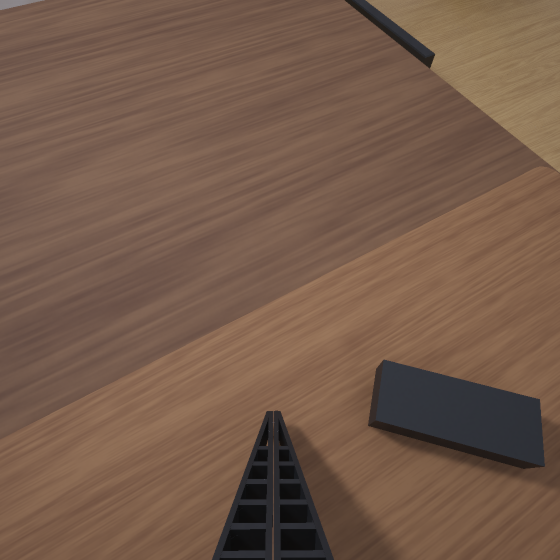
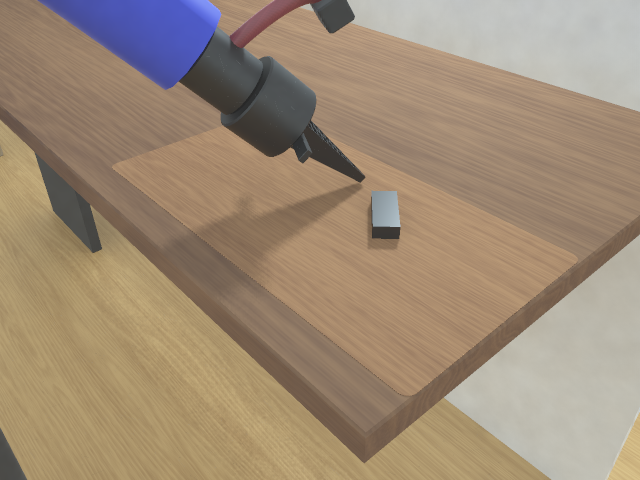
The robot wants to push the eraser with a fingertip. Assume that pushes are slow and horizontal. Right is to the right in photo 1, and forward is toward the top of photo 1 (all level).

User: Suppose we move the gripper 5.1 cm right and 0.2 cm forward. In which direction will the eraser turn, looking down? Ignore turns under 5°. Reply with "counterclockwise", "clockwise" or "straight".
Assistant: straight

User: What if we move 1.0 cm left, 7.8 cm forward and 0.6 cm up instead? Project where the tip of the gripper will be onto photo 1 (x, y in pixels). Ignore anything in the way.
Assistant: (253, 242)
